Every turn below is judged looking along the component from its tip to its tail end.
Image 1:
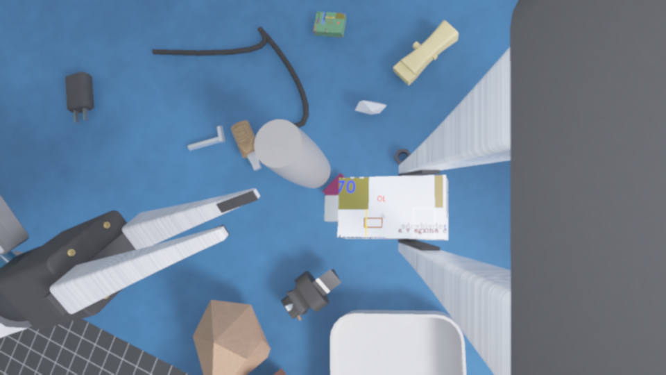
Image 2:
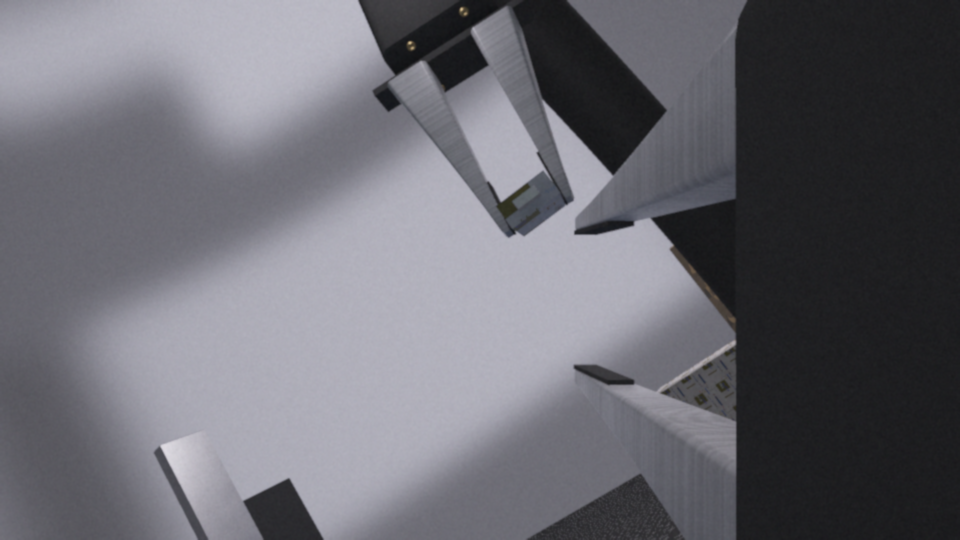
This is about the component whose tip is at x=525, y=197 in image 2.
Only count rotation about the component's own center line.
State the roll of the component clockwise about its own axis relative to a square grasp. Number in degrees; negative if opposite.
-7
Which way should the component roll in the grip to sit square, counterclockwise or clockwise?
clockwise
